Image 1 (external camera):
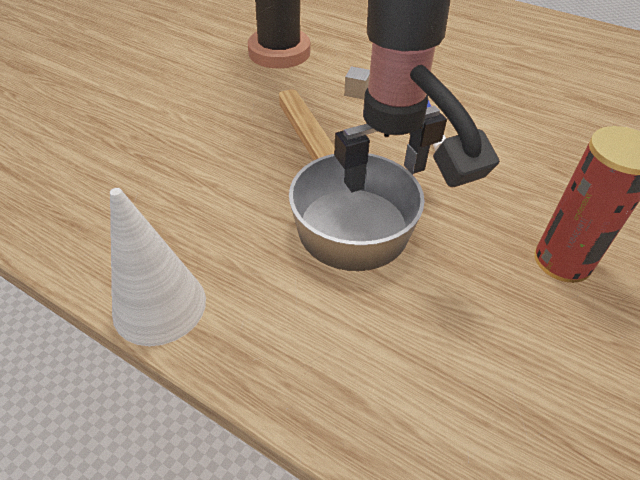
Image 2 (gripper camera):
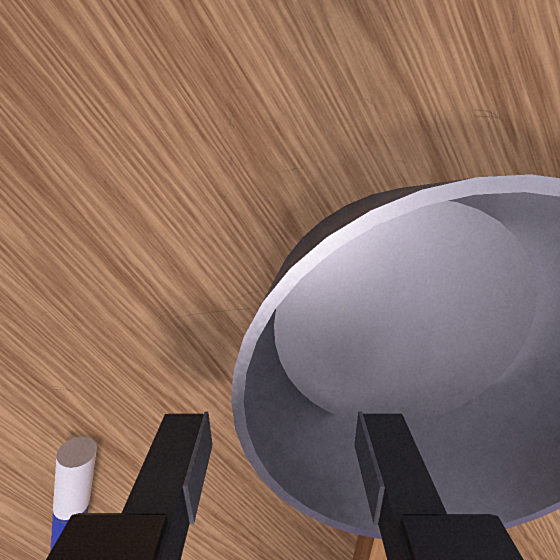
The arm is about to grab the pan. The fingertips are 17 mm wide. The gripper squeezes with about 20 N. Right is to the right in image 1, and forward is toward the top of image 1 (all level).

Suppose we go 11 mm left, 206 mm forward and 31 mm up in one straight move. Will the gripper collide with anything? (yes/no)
yes
